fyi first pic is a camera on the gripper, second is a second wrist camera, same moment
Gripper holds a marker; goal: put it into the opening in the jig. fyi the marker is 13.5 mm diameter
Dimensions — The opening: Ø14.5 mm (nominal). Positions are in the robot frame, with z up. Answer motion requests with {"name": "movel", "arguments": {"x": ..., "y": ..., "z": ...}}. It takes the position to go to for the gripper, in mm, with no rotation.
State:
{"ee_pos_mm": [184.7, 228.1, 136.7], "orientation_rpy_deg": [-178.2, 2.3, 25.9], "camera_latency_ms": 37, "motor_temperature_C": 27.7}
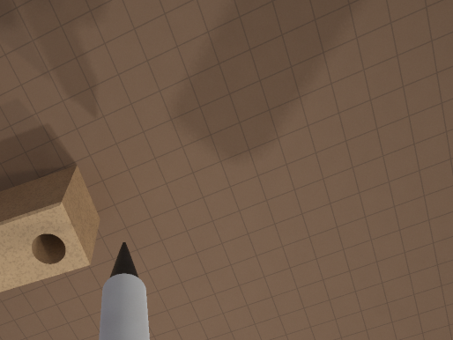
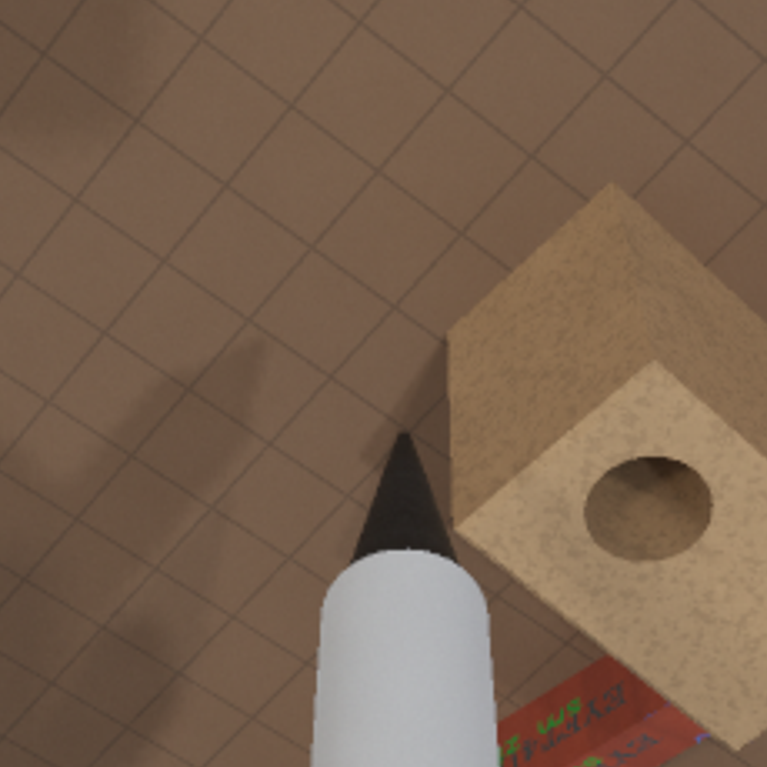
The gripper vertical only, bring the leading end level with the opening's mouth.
{"name": "movel", "arguments": {"x": 184.7, "y": 228.1, "z": 115.0}}
